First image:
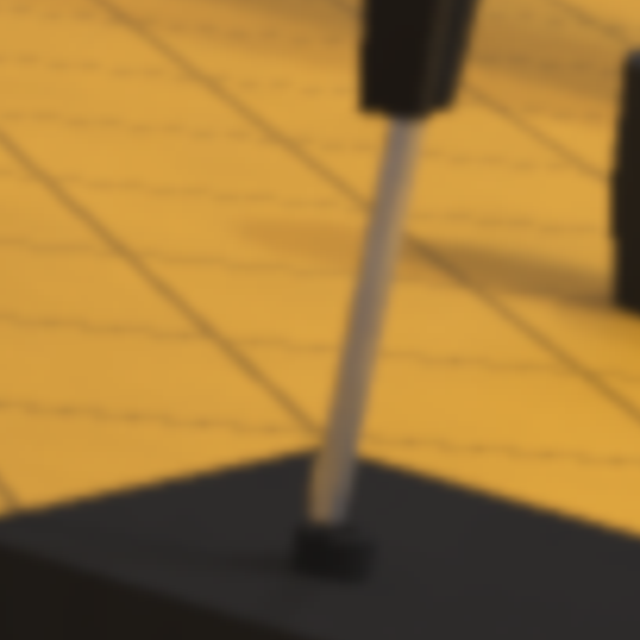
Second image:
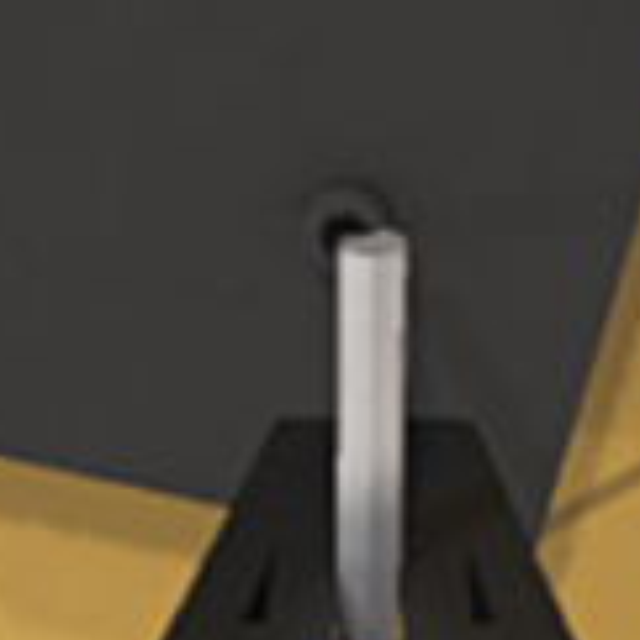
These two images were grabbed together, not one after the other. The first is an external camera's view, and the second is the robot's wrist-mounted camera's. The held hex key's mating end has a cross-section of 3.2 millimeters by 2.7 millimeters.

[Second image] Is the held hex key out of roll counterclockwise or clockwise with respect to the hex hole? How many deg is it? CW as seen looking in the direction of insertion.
Can't tell exactly from this view: somewhere between 3 deg counterclockwise and 33 deg counterclockwise. I'd look again from closer, or from another side.
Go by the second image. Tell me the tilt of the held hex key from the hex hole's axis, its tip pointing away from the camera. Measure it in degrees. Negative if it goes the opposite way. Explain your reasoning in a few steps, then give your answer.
If it were straight, the held hex key would be seen about 21° from end-on
It's seen about 19° from end-on
Its rear end leans 21 - 19 = 2° closer to the camera, so its tip points farther from the camera
=> +2
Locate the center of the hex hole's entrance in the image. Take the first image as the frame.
(337, 528)
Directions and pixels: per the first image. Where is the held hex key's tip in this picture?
(323, 520)
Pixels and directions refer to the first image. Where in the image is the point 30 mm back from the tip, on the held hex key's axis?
(397, 167)
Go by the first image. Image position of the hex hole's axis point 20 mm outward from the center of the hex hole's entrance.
(375, 293)
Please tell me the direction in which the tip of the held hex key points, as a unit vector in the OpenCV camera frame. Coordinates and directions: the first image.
[-0.16, 0.96, 0.23]
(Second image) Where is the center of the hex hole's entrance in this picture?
(344, 237)
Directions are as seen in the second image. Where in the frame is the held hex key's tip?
(387, 248)
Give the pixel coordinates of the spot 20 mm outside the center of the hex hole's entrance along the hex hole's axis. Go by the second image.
(337, 352)
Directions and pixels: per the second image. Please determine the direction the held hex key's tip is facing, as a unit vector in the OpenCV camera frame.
[-0.02, -0.21, 0.98]
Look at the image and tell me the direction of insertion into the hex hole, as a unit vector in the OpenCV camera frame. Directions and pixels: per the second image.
[-0.04, -0.25, 0.97]
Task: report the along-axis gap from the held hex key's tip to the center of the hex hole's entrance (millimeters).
1.1 mm
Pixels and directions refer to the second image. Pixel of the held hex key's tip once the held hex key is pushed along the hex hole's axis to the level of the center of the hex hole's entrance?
(387, 242)
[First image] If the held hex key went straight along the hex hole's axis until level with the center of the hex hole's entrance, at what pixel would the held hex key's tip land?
(321, 533)
